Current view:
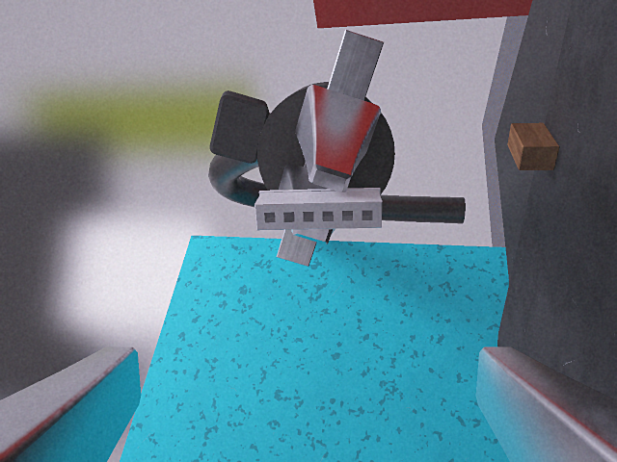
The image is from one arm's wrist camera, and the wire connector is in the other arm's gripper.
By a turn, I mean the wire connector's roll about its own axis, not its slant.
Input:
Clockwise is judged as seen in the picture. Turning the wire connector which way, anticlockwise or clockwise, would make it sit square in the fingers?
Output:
clockwise
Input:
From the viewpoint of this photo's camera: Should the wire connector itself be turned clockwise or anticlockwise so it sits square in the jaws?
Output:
clockwise
